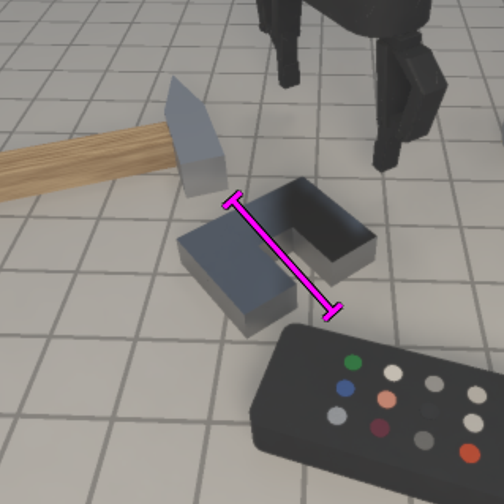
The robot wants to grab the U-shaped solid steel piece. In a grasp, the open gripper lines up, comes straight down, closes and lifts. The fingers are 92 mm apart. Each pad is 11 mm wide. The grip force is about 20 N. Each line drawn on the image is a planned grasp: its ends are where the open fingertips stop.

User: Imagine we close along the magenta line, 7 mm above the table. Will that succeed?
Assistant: Yes.
